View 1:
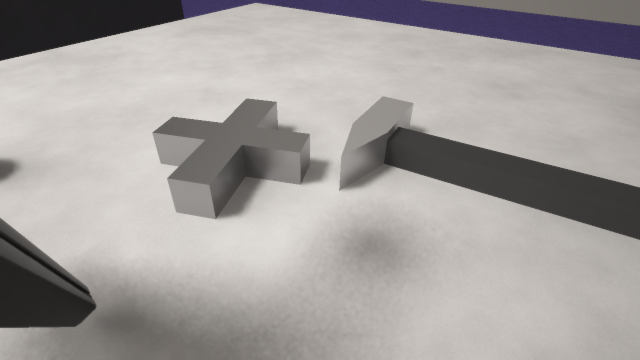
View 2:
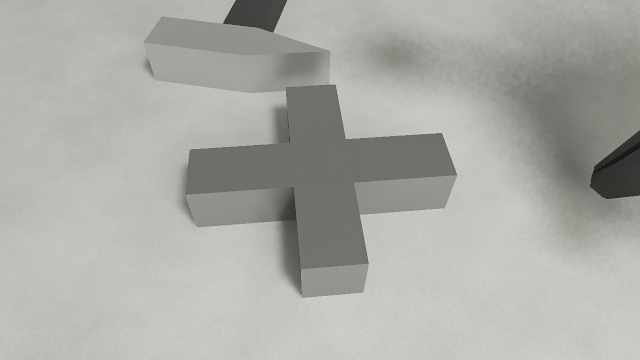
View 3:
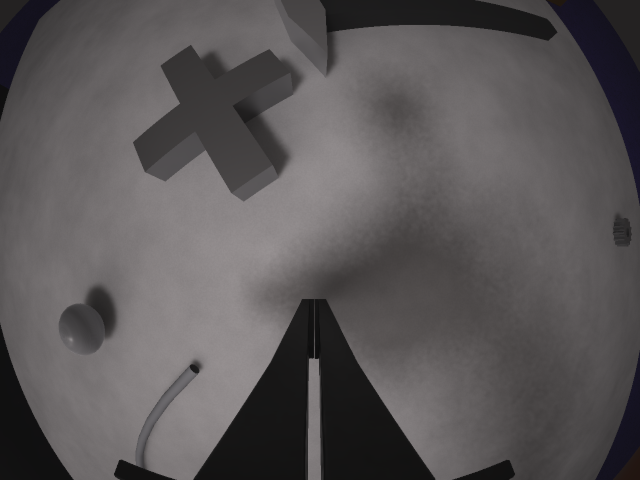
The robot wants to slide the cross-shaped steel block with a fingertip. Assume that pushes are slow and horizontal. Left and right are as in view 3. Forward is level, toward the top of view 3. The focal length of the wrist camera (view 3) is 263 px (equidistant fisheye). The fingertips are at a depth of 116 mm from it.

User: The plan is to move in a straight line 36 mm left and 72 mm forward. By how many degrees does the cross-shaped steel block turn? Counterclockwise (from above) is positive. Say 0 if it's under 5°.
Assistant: 0

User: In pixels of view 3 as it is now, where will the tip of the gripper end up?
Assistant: [239, 151]
